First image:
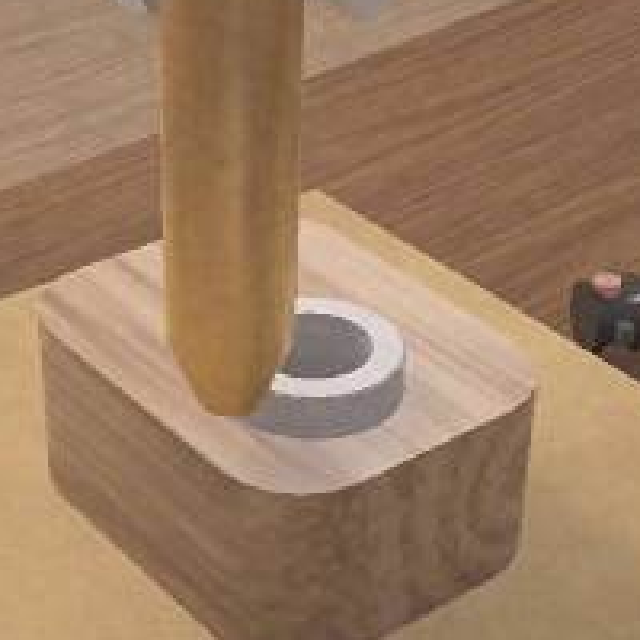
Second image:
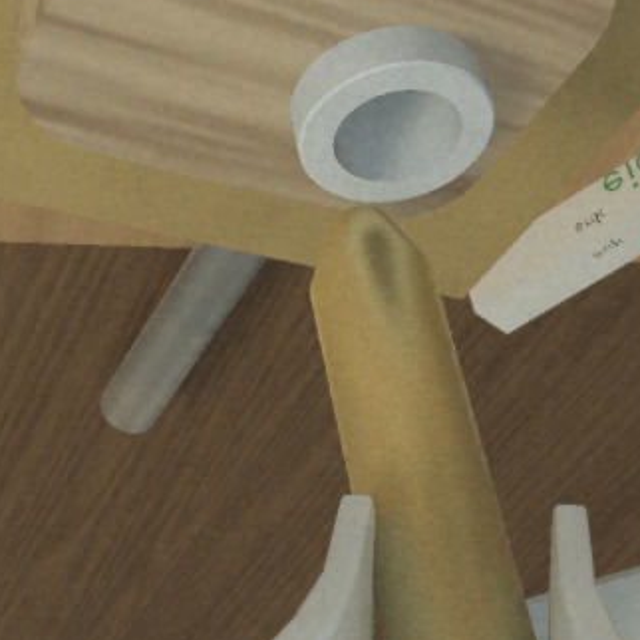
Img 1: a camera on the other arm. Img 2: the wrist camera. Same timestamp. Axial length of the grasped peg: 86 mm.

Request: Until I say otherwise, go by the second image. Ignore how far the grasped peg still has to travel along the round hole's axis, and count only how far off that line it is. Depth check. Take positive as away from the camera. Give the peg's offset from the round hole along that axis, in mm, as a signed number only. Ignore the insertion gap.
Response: +14.6

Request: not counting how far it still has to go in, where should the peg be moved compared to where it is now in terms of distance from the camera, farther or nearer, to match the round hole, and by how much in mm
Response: nearer, 14.6 mm

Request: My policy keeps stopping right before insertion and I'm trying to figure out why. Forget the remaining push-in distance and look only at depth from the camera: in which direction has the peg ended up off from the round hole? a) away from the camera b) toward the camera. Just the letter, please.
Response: a

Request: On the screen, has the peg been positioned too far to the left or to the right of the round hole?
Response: It has been positioned too far to the left.

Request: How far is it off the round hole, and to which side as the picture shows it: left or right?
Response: 7.7 mm to the left
